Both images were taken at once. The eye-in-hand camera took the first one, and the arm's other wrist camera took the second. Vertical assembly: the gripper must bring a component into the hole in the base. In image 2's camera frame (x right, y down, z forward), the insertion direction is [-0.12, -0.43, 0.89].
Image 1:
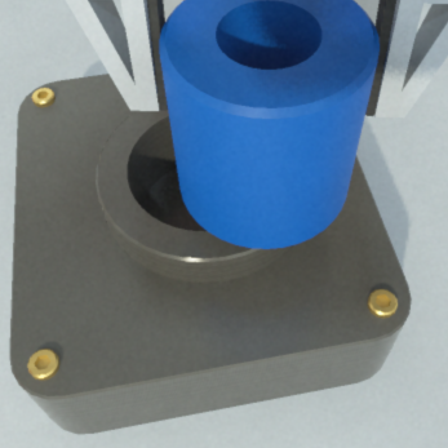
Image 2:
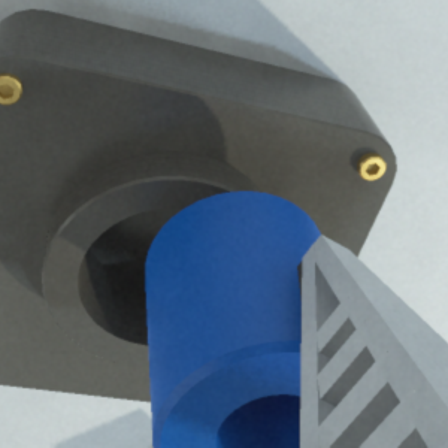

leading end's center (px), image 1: (263, 177)
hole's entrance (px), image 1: (206, 164)
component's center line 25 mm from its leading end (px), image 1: (268, 53)
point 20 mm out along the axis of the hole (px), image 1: (198, 76)
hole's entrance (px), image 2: (167, 280)
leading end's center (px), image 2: (236, 267)
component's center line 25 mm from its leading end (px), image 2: (267, 411)
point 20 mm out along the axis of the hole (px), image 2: (175, 386)
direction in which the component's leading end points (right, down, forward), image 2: [-0.12, -0.43, 0.89]
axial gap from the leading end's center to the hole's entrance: 4 mm
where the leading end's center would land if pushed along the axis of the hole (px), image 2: (231, 247)
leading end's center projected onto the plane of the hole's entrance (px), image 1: (262, 193)

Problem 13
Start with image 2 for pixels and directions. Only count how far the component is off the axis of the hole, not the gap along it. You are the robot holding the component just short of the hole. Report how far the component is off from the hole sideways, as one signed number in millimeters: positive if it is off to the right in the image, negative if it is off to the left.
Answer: +11 mm

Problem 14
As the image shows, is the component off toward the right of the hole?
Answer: Yes

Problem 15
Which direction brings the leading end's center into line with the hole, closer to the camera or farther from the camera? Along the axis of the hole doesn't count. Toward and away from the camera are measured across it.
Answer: farther

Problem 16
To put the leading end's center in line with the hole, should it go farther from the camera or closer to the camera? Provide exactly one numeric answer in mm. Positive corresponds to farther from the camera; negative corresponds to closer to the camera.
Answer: 4

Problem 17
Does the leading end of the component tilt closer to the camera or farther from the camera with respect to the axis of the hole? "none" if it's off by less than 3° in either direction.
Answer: none

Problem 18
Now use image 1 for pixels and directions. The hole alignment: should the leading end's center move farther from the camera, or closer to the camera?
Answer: farther

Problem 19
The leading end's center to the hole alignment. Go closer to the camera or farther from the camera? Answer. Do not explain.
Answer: farther

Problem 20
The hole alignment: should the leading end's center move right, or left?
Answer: left

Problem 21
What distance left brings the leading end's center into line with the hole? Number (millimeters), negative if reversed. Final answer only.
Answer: 9
